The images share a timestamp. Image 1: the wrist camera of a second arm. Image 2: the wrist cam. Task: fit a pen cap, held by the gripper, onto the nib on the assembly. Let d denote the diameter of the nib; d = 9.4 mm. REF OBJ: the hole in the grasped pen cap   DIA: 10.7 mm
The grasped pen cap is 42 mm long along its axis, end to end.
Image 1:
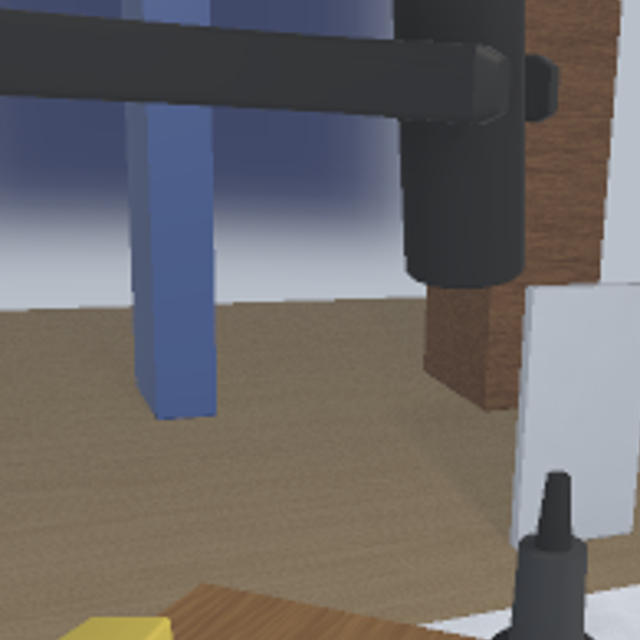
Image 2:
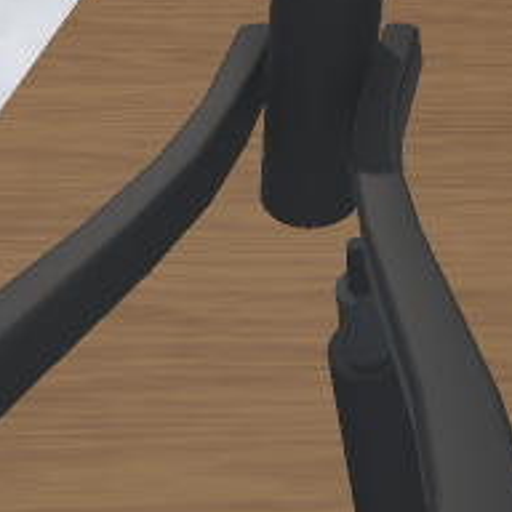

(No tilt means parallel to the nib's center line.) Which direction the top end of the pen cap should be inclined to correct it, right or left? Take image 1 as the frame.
It should be inclined to the right.
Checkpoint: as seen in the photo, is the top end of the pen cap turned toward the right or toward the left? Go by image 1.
left
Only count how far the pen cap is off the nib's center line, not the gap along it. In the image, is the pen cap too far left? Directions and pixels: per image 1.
Yes
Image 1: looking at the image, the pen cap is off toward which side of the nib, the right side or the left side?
the left side
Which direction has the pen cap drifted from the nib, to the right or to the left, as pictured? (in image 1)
It has drifted to the left.
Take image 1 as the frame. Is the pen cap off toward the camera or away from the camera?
away from the camera
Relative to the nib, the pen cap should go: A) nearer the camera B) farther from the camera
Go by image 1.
A
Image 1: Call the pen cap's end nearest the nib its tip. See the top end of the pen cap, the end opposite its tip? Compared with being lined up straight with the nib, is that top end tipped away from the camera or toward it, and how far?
Toward the camera, 10 degrees.
